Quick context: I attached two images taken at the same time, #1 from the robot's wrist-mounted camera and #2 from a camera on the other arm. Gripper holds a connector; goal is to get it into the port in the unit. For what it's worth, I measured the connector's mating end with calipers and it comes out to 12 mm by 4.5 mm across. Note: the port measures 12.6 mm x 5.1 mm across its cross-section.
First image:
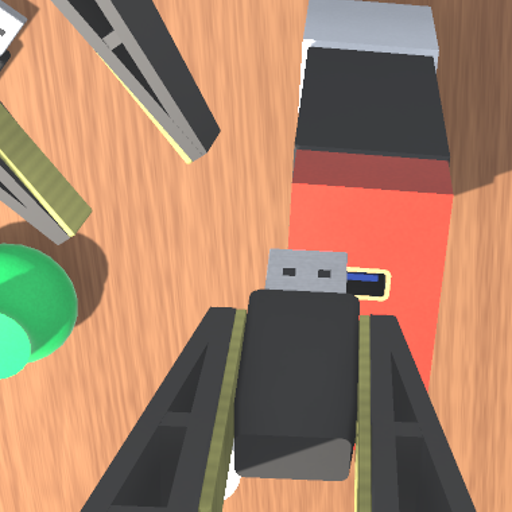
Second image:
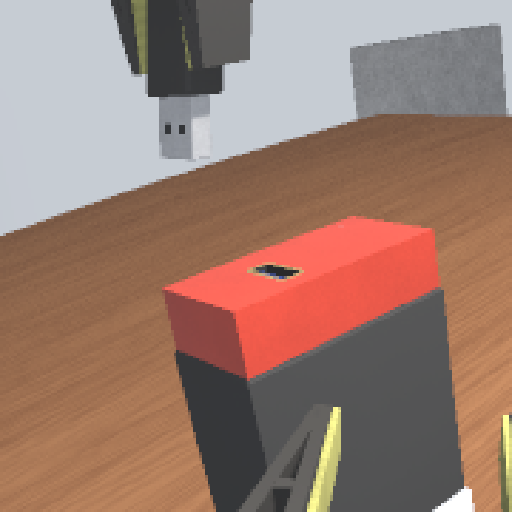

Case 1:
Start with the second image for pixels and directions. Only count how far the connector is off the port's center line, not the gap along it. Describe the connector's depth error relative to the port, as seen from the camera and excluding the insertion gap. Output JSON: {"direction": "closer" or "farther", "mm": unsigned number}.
{"direction": "closer", "mm": 19}

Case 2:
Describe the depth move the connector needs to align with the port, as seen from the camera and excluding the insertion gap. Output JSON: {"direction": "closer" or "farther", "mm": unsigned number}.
{"direction": "farther", "mm": 19}

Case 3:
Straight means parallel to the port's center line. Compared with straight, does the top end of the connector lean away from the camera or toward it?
away

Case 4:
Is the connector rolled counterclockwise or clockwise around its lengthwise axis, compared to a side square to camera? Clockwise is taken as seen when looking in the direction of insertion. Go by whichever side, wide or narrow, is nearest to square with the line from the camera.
counterclockwise

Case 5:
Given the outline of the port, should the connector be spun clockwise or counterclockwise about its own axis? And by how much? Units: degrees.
clockwise, 1 degree

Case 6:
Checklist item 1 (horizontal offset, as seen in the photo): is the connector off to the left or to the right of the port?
Left

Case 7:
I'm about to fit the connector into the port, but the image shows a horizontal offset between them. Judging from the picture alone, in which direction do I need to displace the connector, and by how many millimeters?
Right, 14 mm.

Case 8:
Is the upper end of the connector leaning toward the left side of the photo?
No

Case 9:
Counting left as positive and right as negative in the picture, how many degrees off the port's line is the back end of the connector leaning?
-8°
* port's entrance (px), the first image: (352, 283)
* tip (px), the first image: (308, 260)
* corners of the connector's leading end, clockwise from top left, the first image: (269, 247), (347, 251), (346, 274), (269, 270)
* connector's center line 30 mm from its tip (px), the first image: (296, 402)
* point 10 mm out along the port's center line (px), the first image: (351, 311)
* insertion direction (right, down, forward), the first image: [-0.01, -0.42, 0.91]
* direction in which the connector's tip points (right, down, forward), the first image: [0.00, -0.56, 0.83]
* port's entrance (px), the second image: (275, 271)
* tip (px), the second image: (185, 158)
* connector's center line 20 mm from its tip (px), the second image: (183, 53)
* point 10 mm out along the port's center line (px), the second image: (267, 228)
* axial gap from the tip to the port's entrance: 31 mm
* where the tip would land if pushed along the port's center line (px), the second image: (214, 311)
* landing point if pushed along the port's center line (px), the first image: (316, 174)
